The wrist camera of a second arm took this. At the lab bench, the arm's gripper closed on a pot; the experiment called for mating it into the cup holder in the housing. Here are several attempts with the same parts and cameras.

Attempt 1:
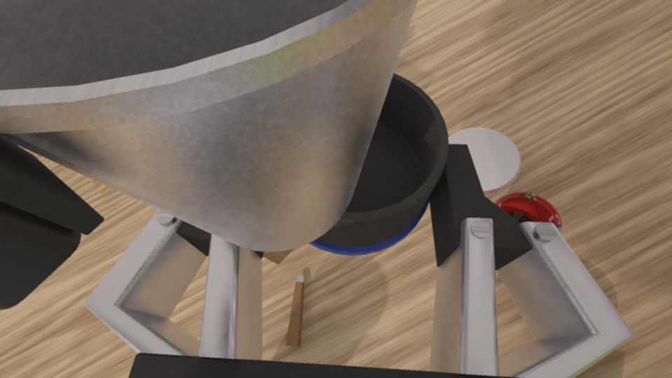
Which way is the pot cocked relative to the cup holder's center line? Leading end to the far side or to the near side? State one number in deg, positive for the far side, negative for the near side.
0
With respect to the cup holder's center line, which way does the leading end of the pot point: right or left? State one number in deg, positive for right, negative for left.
0
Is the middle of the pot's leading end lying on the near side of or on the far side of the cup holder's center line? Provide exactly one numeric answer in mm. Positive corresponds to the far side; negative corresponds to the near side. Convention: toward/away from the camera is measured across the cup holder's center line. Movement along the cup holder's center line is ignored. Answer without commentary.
-11.2

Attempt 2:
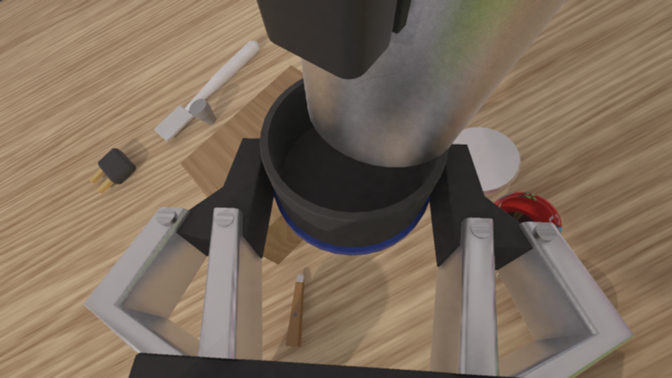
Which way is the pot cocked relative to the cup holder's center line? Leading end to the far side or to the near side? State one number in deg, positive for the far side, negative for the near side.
-8
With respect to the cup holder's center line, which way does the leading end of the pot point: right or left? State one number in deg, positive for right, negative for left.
-5
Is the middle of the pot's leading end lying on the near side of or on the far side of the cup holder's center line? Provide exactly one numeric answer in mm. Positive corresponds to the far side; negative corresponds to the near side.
3.6

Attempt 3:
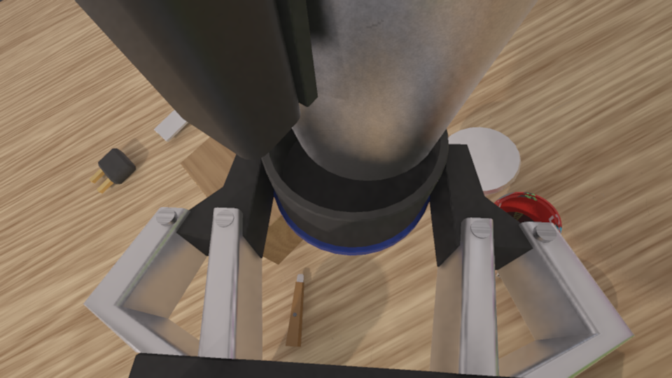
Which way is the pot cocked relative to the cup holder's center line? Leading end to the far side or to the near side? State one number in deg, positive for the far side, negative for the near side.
3
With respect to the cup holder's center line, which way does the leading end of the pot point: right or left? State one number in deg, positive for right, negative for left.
1
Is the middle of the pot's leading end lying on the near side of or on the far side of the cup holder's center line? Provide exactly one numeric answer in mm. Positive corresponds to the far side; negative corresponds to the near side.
3.5

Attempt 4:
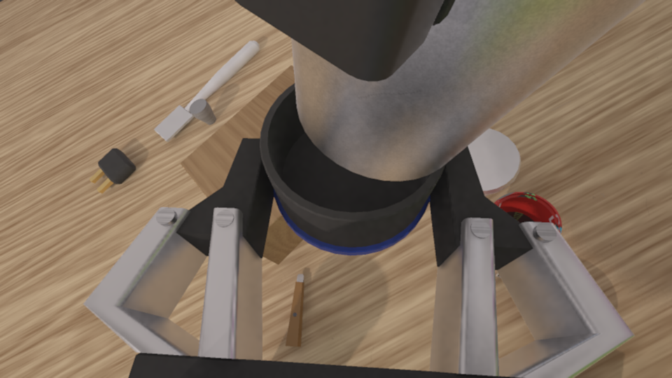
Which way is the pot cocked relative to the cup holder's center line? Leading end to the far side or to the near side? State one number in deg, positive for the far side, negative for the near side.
-4
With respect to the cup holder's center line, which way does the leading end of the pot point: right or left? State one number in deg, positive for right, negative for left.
-11
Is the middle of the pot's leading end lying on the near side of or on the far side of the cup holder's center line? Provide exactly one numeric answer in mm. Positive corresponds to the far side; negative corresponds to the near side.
-2.1

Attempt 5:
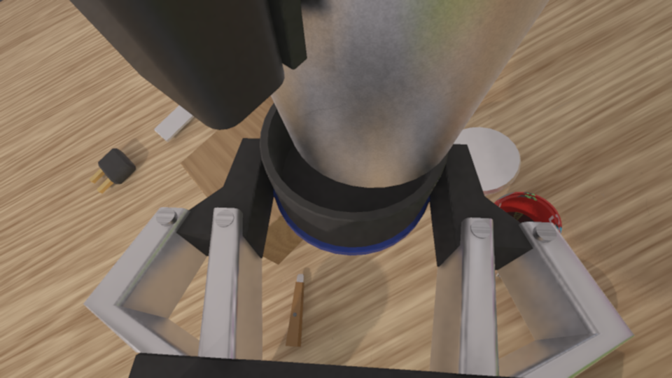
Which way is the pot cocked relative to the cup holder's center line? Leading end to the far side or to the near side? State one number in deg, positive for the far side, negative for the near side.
-3
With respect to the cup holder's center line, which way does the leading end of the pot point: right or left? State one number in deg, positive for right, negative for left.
2
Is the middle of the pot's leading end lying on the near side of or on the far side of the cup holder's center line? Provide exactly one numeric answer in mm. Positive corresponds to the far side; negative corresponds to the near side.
-3.0
